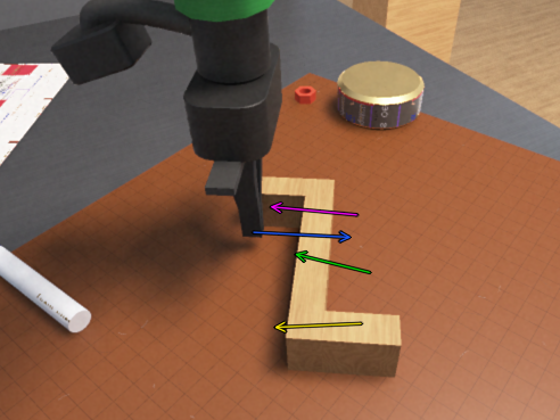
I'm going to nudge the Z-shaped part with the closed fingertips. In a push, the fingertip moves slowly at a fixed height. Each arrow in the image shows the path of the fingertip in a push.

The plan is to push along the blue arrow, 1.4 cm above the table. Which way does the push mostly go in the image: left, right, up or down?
right

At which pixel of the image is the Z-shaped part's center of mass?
(314, 263)

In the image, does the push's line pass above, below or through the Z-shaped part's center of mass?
Above it

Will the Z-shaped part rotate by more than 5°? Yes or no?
Yes
